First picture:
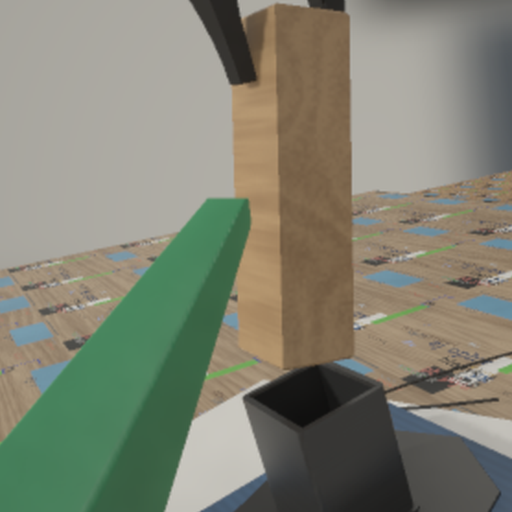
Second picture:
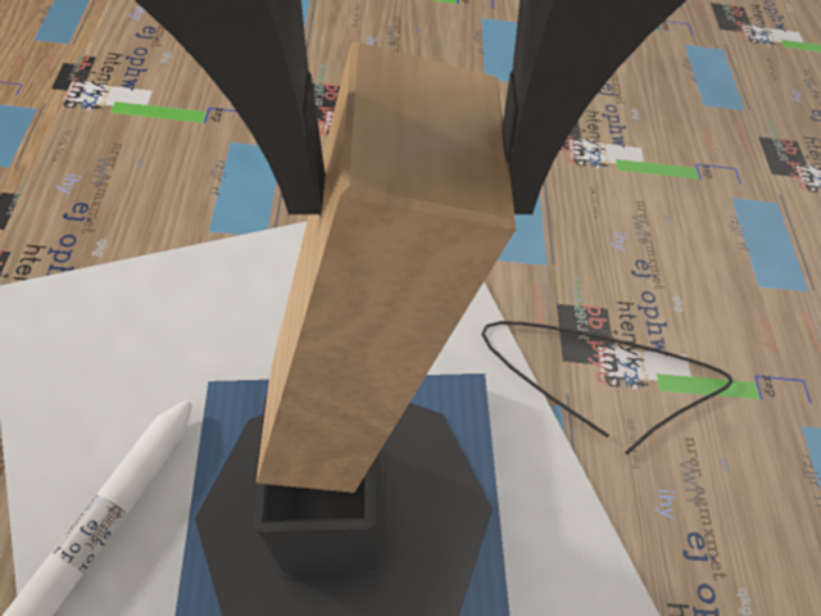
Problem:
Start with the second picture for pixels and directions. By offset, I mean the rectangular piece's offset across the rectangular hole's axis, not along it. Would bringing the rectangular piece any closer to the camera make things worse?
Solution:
No
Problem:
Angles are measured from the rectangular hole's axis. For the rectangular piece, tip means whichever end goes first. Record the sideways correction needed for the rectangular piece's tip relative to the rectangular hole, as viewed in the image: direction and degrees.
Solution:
Right, 16°
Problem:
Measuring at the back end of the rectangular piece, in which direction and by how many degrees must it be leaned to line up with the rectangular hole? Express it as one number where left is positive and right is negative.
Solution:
+16°
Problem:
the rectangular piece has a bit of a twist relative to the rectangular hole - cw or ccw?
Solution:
cw
